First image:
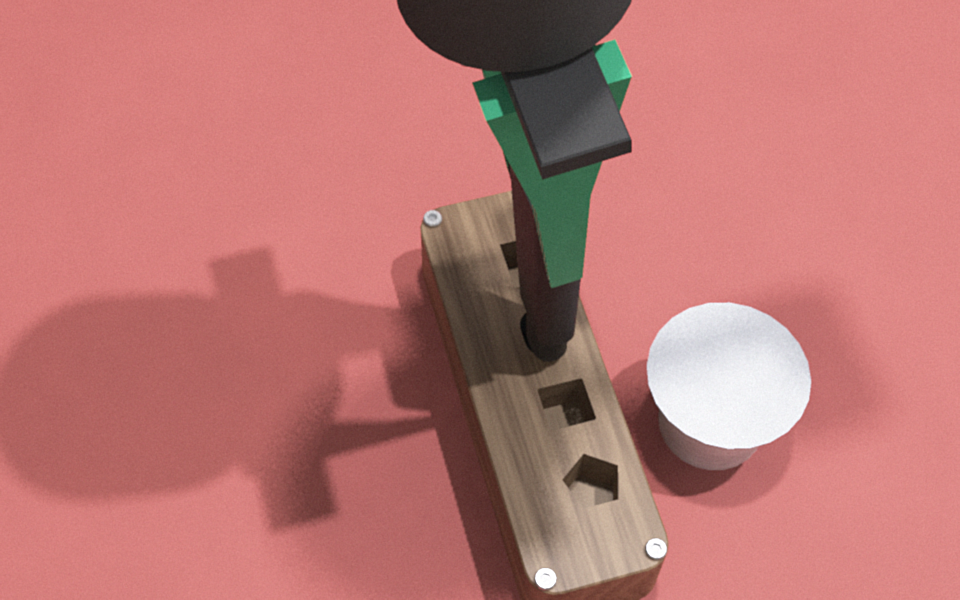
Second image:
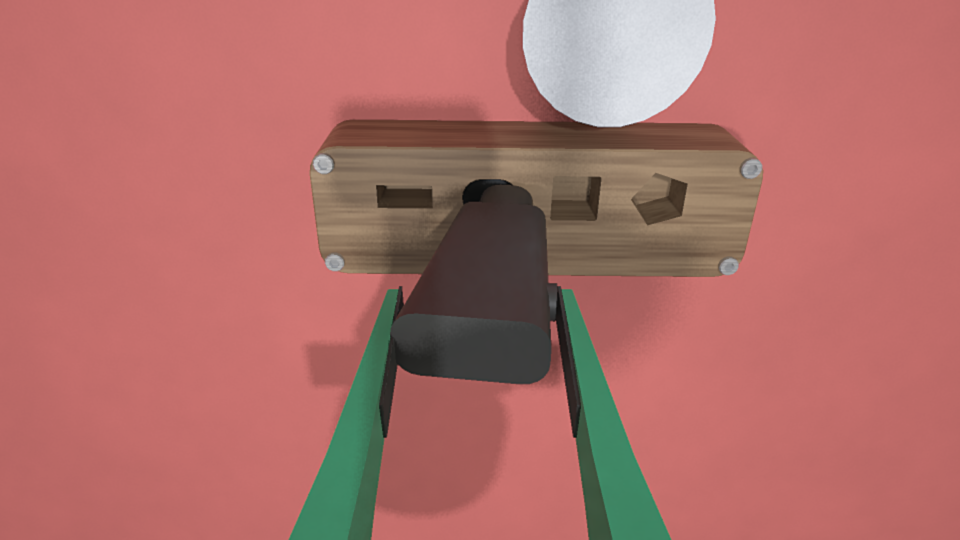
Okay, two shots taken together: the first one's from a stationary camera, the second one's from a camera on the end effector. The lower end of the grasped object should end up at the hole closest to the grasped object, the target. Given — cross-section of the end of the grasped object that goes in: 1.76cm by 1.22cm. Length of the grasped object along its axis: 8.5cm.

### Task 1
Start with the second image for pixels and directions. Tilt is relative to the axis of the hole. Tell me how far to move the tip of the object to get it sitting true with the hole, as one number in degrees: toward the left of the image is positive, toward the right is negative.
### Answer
8°

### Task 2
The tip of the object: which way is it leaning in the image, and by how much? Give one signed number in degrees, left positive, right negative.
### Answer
-8°

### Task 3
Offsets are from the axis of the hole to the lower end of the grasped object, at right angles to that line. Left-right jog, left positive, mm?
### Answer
5.8 mm

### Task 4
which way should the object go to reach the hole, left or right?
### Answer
left

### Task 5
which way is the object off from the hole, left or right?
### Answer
right
